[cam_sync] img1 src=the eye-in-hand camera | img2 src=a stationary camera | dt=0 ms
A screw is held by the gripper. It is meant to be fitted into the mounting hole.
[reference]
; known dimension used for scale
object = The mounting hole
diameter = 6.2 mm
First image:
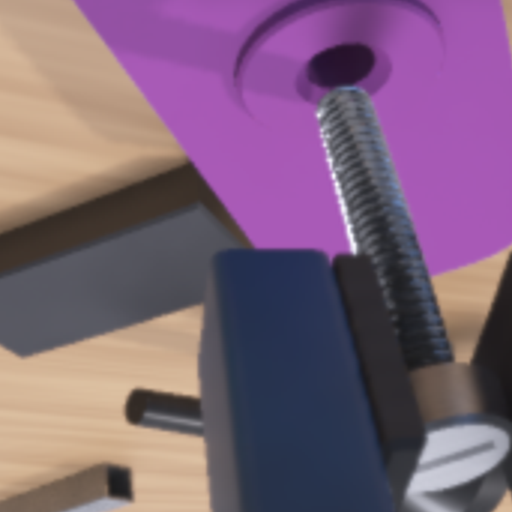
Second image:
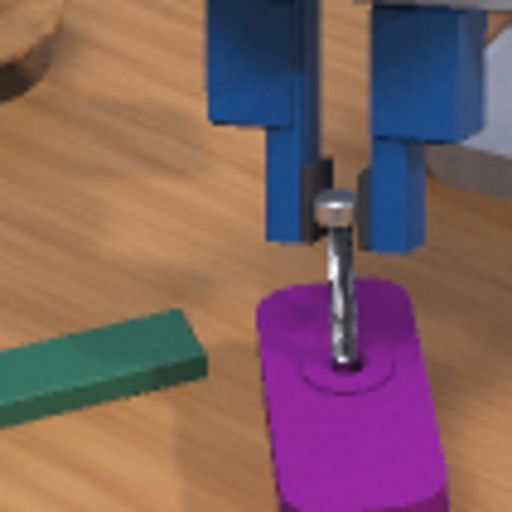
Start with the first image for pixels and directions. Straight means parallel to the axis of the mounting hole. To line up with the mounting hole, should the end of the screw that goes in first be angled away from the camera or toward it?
toward
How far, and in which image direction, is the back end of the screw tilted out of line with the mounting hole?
2° to the right
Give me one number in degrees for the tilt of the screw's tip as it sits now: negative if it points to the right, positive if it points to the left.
+2°
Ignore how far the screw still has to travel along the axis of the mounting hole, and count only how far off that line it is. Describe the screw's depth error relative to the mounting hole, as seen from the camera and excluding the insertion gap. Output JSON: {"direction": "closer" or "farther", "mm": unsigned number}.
{"direction": "farther", "mm": 1.5}
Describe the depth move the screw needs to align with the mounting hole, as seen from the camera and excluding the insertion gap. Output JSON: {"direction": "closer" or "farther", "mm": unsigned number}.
{"direction": "closer", "mm": 1.5}
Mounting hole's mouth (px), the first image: (343, 76)
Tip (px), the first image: (343, 106)
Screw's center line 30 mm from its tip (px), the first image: (431, 409)
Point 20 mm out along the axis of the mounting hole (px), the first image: (397, 284)
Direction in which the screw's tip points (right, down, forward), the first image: [-0.03, -0.64, 0.77]
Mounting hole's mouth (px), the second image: (347, 361)
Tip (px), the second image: (343, 358)
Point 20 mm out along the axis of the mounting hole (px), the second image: (341, 277)
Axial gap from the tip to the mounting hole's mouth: 0.0020 m
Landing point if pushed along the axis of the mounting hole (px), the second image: (344, 366)
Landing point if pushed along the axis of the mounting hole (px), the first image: (338, 88)
